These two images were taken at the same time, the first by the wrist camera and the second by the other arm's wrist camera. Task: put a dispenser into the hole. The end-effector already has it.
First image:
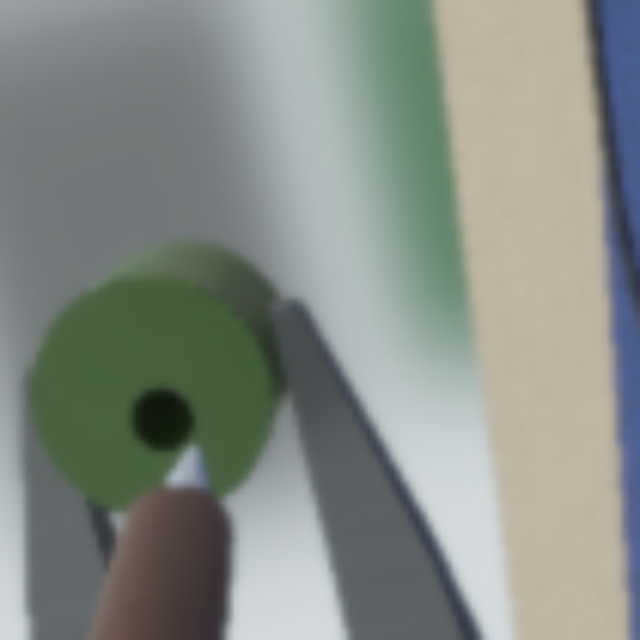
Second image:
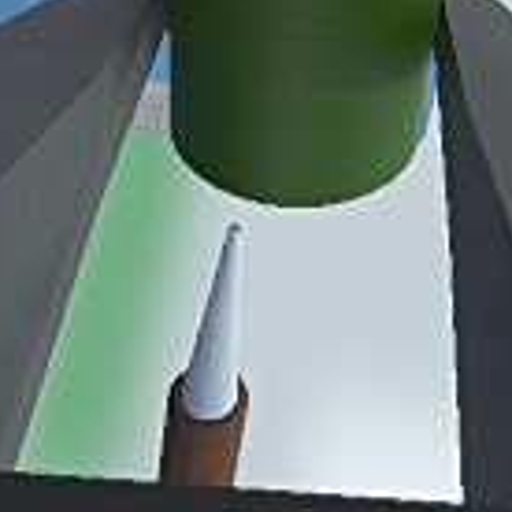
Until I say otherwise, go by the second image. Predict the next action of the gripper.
Swing the dispenser's rear end 5 degrees right, pivoting on its tip. Move the dispenser 7.4 mm right and 1.6 mm away from the camera. Then push it straight in.
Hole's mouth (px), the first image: [162, 420]
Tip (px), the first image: [193, 453]
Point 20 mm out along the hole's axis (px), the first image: [139, 452]
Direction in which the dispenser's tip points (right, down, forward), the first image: [0.01, -0.37, 0.93]
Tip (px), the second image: [234, 227]
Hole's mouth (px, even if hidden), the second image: [287, 131]
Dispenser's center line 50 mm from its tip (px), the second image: [202, 439]
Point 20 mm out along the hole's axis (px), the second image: [281, 229]
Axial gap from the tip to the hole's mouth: 18.1 mm
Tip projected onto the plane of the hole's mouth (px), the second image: [237, 137]
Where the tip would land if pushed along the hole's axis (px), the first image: [210, 424]
